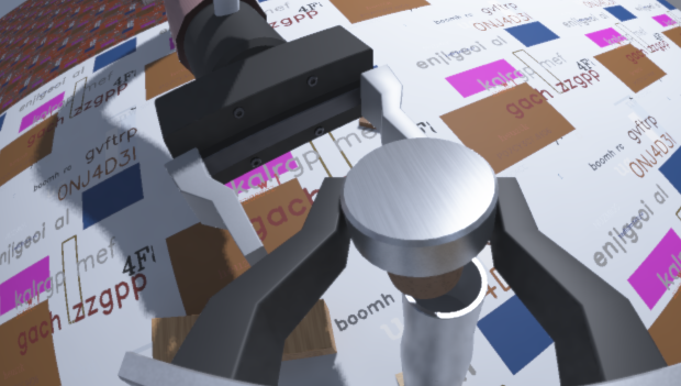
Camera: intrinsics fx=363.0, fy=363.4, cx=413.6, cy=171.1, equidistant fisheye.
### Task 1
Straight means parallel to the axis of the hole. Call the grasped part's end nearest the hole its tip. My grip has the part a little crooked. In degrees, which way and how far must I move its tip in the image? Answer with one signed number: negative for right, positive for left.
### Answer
3°
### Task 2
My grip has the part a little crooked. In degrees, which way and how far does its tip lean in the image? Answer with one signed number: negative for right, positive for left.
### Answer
-3°
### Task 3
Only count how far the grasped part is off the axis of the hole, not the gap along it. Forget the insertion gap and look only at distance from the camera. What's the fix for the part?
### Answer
Move it away from the camera.
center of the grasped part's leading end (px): (425, 267)
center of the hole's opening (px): (444, 279)
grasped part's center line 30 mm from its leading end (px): (419, 190)
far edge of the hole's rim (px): (446, 249)
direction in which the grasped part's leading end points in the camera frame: [0.07, 0.76, 0.64]
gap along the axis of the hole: 18.0 mm
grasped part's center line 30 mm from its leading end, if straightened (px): (426, 191)
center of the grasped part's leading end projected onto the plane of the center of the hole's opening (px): (424, 297)
